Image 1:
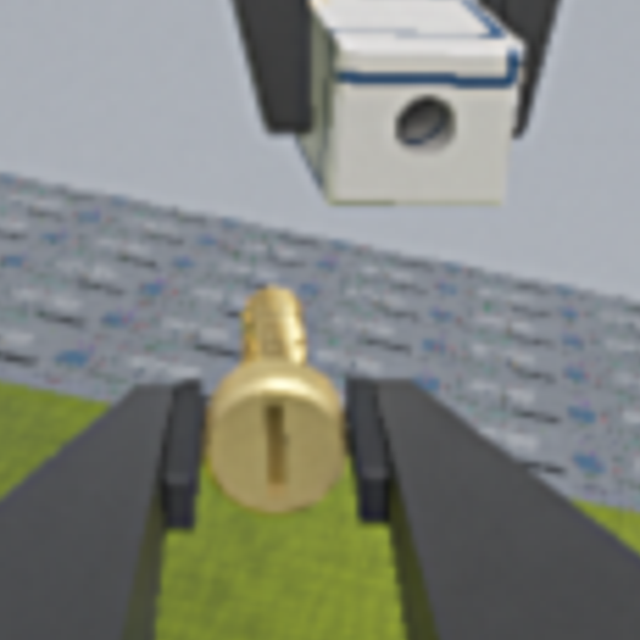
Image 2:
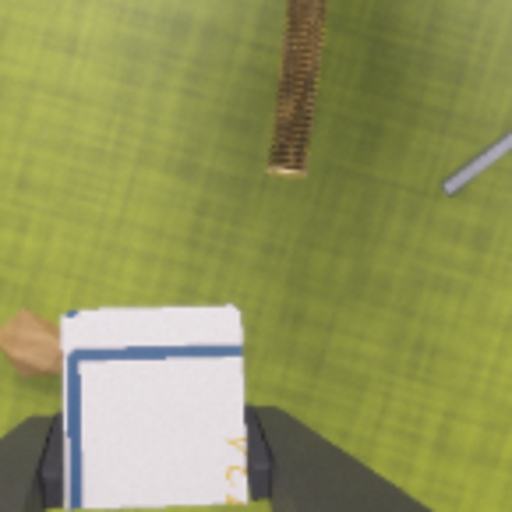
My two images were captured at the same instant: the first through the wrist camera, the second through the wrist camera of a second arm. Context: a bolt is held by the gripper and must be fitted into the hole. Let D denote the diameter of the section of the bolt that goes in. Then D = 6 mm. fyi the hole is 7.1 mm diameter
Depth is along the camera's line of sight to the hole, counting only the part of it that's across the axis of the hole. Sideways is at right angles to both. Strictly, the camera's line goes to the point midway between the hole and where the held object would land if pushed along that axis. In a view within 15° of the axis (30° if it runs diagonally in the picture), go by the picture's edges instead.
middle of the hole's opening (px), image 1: (426, 126)
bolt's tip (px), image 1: (272, 315)
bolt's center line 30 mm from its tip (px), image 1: (275, 425)
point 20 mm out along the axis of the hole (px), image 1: (473, 188)
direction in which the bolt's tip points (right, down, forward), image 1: [-0.07, -0.30, 0.95]
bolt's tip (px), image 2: (286, 175)
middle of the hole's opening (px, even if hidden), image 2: (152, 315)
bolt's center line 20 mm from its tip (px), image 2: (304, 31)
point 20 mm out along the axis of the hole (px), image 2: (147, 156)
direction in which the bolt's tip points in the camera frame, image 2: [-0.12, 0.99, 0.03]
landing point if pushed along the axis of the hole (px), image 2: (292, 320)
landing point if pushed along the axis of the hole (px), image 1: (245, 238)
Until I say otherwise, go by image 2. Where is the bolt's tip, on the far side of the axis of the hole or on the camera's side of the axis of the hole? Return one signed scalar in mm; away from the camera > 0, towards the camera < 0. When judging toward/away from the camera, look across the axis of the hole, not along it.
14.5
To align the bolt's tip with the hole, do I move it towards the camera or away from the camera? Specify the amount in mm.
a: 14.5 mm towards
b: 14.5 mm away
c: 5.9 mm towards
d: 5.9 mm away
a
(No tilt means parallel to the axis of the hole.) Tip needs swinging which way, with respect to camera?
Toward the camera.
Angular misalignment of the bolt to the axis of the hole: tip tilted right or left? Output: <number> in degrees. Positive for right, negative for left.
-9
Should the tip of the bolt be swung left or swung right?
It should be swung right.
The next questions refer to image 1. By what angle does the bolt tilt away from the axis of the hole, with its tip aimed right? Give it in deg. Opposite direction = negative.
4
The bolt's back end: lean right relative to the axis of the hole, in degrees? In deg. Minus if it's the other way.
-4
